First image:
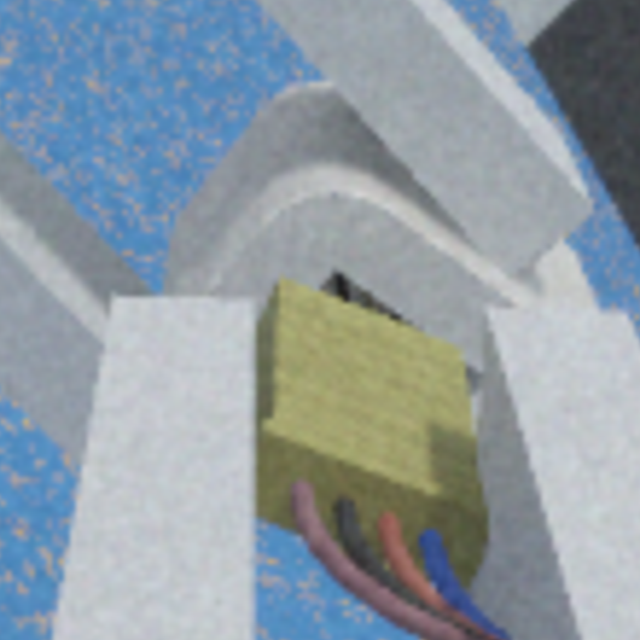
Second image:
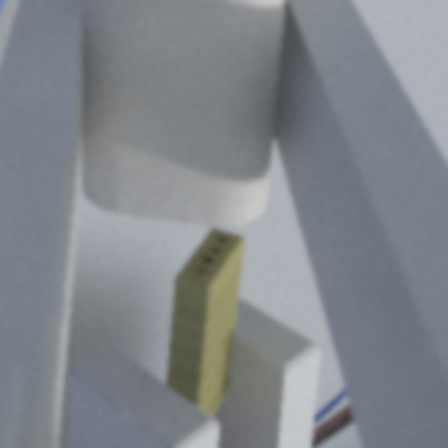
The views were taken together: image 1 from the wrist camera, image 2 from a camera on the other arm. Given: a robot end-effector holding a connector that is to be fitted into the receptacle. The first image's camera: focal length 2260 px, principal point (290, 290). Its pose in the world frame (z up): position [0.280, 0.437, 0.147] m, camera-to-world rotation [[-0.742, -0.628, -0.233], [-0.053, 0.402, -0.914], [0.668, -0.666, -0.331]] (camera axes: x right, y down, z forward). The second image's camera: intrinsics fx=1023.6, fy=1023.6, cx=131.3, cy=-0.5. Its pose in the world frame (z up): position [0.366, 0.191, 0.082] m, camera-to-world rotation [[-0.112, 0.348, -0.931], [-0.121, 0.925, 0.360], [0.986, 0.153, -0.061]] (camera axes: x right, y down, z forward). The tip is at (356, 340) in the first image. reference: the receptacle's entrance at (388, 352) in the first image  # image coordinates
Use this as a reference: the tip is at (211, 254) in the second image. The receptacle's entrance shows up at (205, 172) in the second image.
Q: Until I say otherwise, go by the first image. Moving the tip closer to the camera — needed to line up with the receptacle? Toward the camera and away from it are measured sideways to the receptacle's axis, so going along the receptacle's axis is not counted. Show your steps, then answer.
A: The first image: tip at (356, 340), receptacle at (388, 352)
The second image: tip at (211, 254), receptacle at (205, 172)
Let g be the gap along the axis, d the offset away from the first image's camera, and s the offset to the right in the first image
s ≈ -2.4 mm
In the first image it looks -1.2 mm out along the axis: 0.36 g + 0.93 d + 0.02 s = -1.2
In the second image it looks 12.3 mm out along the axis: 0.87 g - 0.39 d - 0.32 s = 12.3
Solving: g = 10.8 mm, d = -5.4 mm
So: no

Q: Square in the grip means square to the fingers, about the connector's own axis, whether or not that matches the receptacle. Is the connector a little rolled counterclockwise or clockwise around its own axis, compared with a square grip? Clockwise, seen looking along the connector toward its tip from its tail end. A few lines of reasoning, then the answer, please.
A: Across its tip, its midline runs from (265, 305) to (446, 376)
Square in the fingers, that would run from (257, 337) to (454, 344)
So it's rolled about 21° clockwise
So: clockwise

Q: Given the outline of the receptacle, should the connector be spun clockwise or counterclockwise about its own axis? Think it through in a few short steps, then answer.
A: Across its tip, its midline runs from (265, 305) to (446, 376)
Matched to the receptacle, that would run from (277, 285) to (433, 395)
So it's rolled about 14° counterclockwise
So: clockwise
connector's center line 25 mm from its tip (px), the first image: (364, 485)
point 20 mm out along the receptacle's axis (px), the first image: (403, 451)
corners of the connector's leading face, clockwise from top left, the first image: (279, 273), (461, 345), (431, 406), (251, 336)
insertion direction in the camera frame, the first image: [-0.01, -0.33, 0.94]
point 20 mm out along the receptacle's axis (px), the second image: (199, 281)
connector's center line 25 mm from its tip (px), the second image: (198, 386)
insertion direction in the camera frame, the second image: [0.02, -0.94, -0.35]
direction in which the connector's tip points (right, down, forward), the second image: [0.05, -0.93, -0.36]
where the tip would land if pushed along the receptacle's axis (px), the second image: (214, 192)
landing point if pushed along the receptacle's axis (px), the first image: (350, 293)
